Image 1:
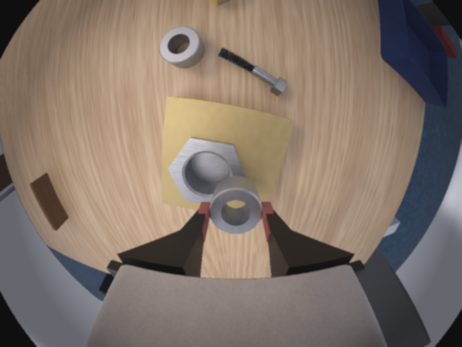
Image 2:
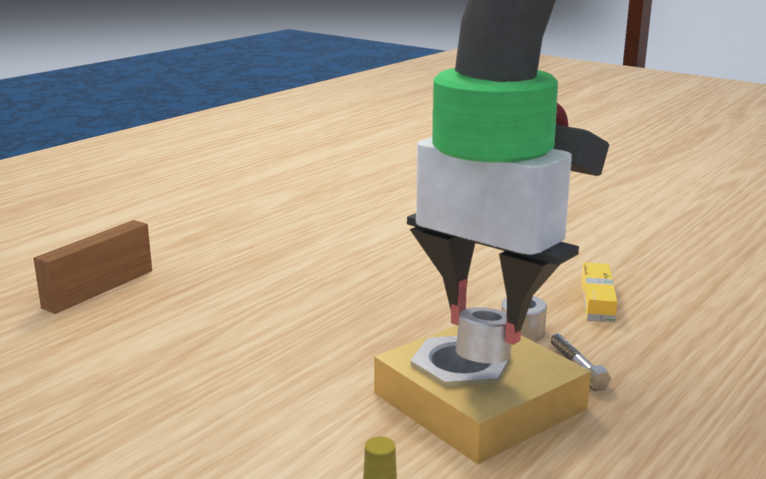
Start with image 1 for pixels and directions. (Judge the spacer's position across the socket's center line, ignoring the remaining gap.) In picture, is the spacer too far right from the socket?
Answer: Yes
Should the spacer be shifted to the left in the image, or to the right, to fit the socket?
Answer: It should be shifted to the left.
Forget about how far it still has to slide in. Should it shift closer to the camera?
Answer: Yes
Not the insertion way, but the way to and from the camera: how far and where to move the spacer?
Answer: 7.5 mm closer to the camera
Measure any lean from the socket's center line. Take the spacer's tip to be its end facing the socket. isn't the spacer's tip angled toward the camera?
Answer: no
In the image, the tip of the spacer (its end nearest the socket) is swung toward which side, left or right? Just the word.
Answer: right
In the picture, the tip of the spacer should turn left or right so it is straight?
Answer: left
